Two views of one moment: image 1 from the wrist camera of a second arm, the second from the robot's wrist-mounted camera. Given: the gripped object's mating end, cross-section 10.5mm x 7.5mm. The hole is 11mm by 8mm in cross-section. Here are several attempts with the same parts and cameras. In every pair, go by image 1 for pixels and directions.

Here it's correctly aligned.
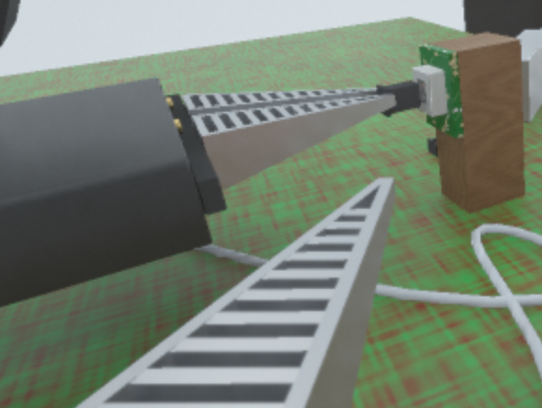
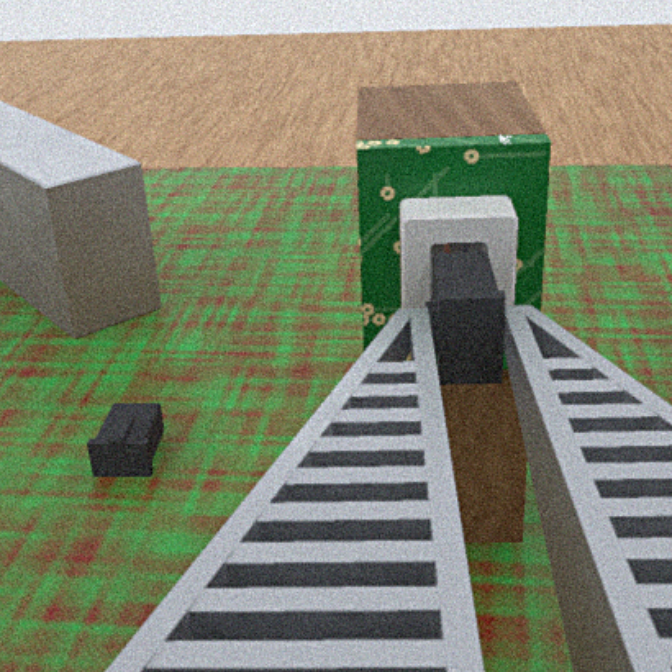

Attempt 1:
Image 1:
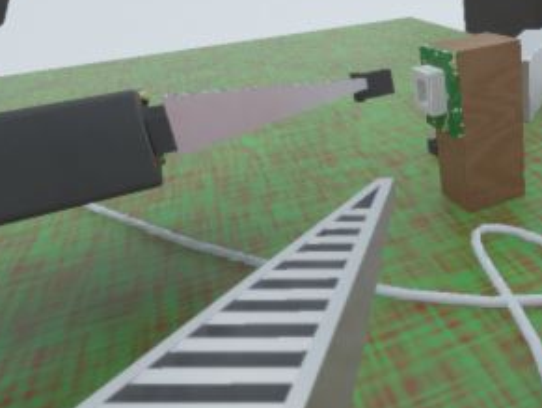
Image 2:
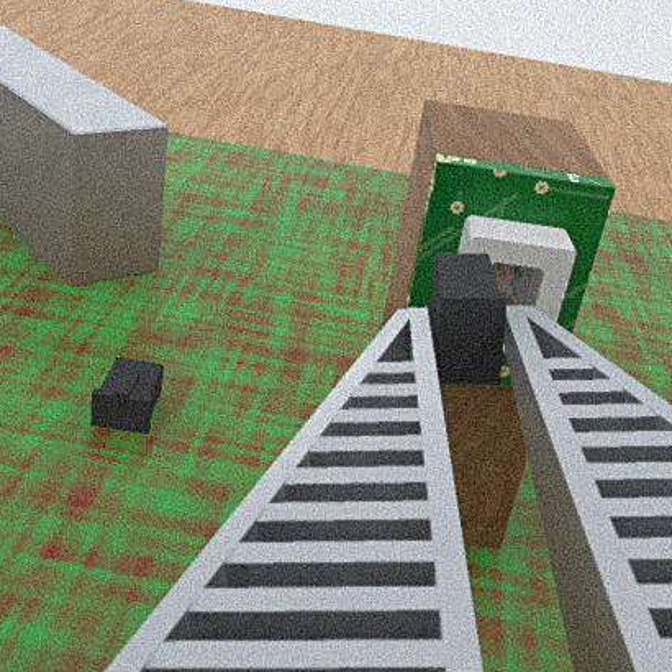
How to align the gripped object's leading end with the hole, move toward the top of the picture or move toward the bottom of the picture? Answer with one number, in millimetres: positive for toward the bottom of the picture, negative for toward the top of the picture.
7.6
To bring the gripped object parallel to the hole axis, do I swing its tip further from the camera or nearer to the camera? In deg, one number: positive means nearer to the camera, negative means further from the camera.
-0.1
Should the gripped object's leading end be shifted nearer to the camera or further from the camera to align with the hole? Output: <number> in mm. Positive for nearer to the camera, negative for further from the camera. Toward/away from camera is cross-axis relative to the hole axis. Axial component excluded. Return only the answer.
7.9
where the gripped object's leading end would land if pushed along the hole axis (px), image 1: [410, 76]
